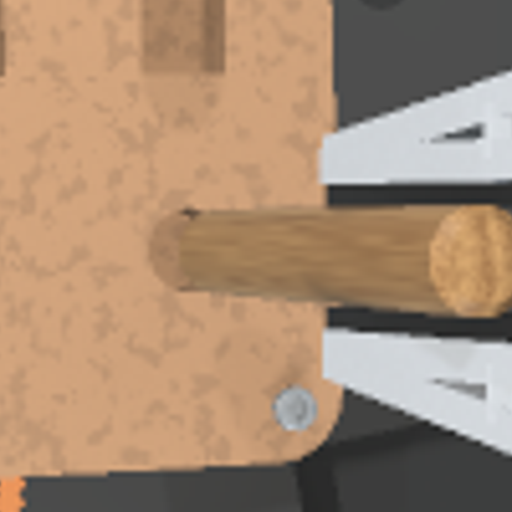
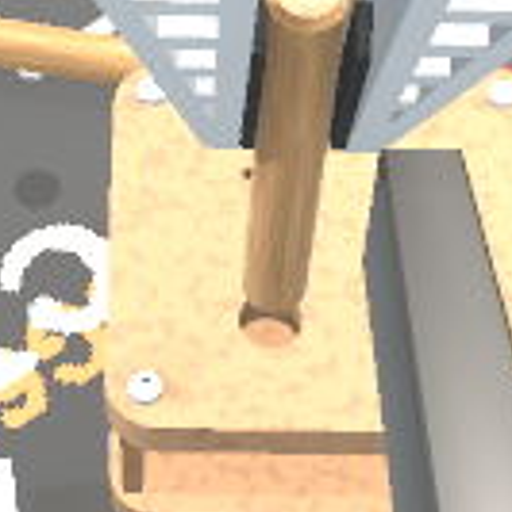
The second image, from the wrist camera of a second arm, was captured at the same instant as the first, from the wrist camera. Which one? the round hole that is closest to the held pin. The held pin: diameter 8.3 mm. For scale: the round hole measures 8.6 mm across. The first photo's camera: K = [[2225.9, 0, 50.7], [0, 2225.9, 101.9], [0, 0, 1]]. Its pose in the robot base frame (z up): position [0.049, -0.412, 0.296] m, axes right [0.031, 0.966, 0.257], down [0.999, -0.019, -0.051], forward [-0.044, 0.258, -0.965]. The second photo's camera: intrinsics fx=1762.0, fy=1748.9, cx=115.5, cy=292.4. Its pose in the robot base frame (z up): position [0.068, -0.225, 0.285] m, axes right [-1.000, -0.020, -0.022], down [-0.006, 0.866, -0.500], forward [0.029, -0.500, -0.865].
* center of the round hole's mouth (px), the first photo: (188, 250)
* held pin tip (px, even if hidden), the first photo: (215, 251)
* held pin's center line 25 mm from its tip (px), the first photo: (309, 255)
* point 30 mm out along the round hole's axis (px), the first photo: (295, 255)
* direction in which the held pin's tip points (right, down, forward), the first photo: [-0.26, 0.05, 0.96]
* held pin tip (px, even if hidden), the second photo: (273, 289)
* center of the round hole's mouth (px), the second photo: (270, 319)
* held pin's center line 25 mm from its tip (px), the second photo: (286, 183)
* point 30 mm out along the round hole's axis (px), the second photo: (284, 197)
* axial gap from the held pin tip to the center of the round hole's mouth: 0.8 cm
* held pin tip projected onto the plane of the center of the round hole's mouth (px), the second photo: (270, 320)
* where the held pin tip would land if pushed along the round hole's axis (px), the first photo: (188, 250)
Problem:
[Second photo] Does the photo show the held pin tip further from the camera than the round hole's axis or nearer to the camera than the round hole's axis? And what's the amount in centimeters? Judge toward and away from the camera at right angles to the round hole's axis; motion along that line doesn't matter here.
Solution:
0.0 cm
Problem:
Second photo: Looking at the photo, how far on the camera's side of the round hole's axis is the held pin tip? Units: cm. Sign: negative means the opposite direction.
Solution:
0.0
